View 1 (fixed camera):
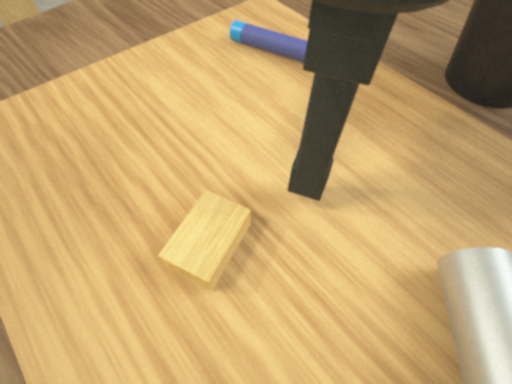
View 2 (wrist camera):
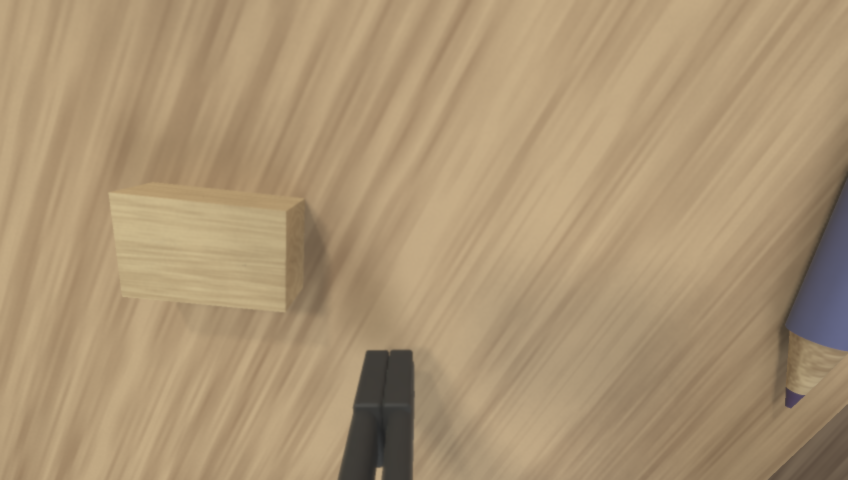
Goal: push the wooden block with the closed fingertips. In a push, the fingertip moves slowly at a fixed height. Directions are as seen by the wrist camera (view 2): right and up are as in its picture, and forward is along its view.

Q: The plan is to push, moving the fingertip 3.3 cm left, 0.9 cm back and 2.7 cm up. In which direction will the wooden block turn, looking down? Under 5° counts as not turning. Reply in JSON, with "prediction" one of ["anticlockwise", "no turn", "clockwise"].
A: {"prediction": "no turn"}

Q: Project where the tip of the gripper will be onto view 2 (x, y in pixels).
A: (269, 290)

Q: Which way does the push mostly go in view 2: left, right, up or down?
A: left
